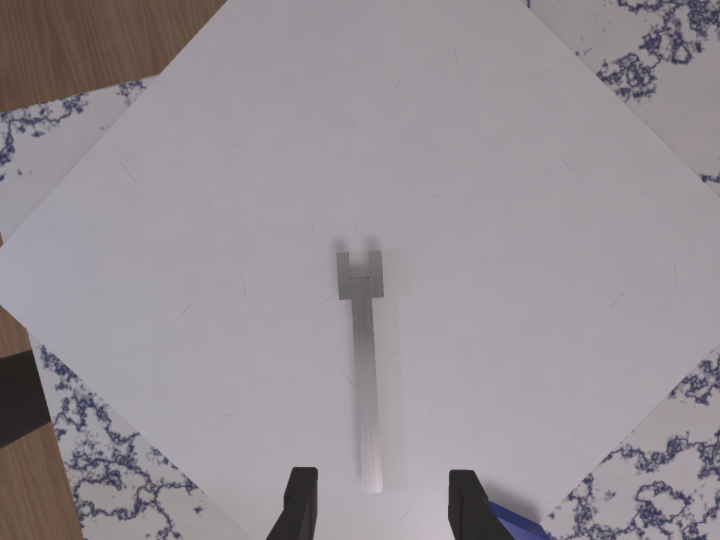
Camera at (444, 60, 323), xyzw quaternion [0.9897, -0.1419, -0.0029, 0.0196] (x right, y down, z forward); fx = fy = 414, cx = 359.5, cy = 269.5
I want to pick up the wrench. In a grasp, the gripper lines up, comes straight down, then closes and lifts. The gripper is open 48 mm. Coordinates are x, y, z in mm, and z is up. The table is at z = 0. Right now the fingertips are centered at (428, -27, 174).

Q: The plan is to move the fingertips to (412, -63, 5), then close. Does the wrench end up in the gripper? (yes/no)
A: yes

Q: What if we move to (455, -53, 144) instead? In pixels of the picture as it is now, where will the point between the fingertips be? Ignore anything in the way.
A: (455, 493)

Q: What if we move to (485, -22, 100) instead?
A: (474, 377)

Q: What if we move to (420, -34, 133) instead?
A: (367, 462)

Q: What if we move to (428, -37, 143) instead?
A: (385, 473)
